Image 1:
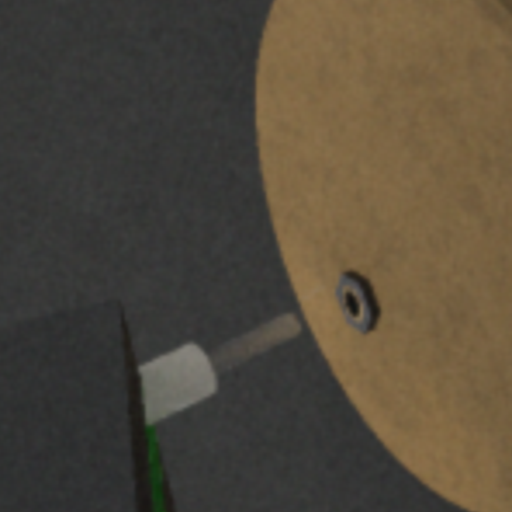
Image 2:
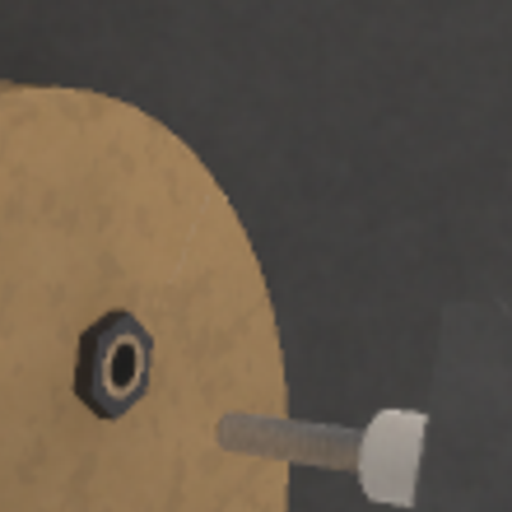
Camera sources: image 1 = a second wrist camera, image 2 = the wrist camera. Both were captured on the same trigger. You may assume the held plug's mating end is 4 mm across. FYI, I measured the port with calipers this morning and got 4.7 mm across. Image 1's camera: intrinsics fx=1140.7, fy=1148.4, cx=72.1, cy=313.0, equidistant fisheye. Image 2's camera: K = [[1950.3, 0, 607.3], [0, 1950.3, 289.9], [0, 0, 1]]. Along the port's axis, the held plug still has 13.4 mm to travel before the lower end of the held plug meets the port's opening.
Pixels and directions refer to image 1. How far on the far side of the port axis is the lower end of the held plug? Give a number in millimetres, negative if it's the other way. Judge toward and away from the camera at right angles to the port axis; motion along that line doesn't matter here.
-5
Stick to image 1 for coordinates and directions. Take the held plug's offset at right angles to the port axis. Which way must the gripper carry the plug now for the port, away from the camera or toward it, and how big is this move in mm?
Away from the camera, 5 mm.
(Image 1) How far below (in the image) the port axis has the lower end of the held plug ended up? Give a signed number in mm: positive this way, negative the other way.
-1
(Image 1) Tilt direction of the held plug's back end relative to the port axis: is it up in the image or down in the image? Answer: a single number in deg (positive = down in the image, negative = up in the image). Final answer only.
4
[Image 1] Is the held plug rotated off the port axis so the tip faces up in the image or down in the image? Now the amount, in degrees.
Up, 4 deg
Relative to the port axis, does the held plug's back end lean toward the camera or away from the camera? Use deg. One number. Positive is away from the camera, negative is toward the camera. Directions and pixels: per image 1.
-1
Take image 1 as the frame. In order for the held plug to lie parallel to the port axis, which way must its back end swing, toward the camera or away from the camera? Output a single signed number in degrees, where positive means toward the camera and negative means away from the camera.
-1
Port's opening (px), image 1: (352, 304)
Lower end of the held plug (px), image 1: (295, 322)
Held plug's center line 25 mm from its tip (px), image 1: (163, 386)
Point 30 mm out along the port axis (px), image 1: (198, 366)
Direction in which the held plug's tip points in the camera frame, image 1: [0.88, -0.39, 0.26]
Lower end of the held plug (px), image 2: (224, 430)
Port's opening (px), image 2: (123, 366)
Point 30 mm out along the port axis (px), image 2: (390, 407)
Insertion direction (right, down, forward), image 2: [-0.93, -0.12, 0.35]
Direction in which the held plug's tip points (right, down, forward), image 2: [-0.91, -0.10, 0.41]
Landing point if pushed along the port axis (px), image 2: (107, 411)
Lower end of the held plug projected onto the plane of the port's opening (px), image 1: (362, 295)
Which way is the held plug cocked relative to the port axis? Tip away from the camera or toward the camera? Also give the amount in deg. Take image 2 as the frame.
Away, 4 deg
